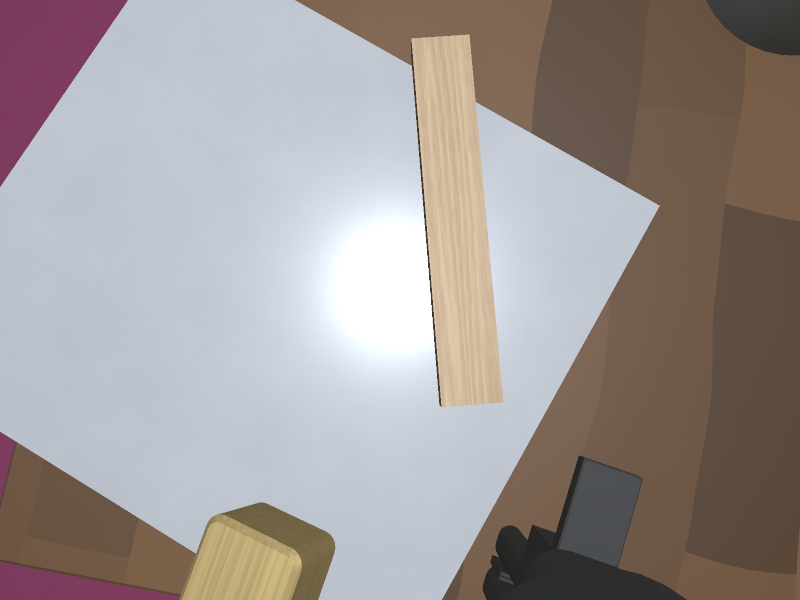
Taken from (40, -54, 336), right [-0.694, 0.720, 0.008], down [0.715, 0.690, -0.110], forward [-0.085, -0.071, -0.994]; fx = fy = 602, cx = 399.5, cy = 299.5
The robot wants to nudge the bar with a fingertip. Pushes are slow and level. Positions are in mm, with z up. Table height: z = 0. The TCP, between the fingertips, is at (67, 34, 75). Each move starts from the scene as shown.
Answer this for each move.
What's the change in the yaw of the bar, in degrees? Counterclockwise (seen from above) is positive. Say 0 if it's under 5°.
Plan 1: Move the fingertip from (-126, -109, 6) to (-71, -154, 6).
23
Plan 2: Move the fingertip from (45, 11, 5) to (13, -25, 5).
0
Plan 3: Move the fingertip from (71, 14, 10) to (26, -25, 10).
0
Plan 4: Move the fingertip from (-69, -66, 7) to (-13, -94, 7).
-23
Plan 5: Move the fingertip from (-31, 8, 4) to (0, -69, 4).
-22
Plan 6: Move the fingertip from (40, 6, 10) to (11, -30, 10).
0
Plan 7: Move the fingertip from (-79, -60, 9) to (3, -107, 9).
-23
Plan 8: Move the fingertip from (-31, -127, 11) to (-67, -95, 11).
-21
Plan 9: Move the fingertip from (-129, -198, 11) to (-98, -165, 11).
0
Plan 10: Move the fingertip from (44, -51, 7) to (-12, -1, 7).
27
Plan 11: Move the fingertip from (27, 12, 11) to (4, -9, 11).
0
